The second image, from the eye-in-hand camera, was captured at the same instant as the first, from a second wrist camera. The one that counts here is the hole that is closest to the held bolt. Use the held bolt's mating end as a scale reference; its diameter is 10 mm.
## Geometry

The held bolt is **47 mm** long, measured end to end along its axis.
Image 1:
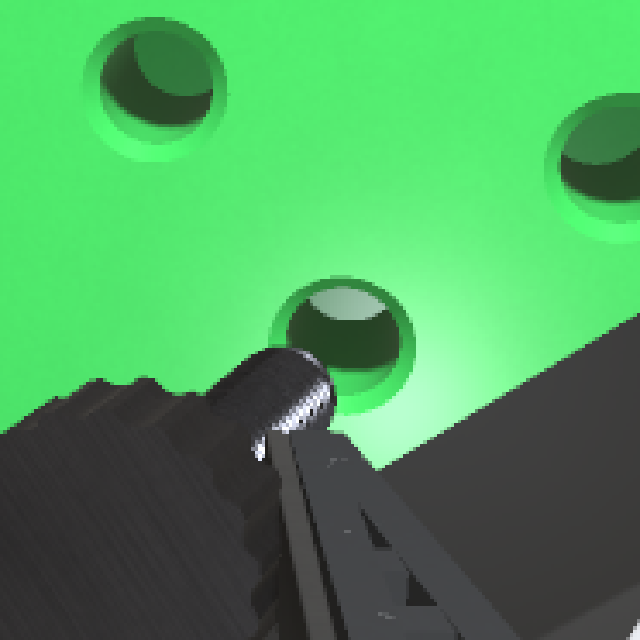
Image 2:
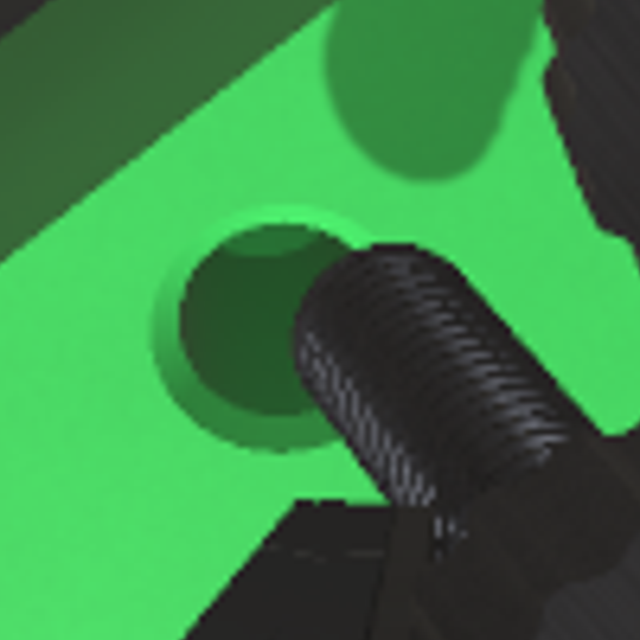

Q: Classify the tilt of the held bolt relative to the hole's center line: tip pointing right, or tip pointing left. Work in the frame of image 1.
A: right
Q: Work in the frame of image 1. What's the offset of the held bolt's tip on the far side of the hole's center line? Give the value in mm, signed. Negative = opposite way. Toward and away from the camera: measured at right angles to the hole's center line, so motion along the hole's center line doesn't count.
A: 3.1
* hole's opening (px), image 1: [341, 346]
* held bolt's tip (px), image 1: [286, 394]
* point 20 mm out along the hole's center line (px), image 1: [333, 416]
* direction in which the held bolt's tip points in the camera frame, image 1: [0.44, -0.21, 0.87]
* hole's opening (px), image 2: [283, 330]
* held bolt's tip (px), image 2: [382, 330]
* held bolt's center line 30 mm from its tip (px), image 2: [588, 588]
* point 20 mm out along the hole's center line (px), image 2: [303, 480]
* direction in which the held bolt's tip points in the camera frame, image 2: [-0.29, -0.34, 0.89]
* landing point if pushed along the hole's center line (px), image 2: [371, 279]
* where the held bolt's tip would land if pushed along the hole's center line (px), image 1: [291, 369]
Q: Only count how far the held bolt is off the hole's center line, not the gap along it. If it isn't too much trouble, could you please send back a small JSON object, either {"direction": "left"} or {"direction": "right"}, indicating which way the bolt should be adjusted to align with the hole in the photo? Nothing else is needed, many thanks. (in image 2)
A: {"direction": "left"}
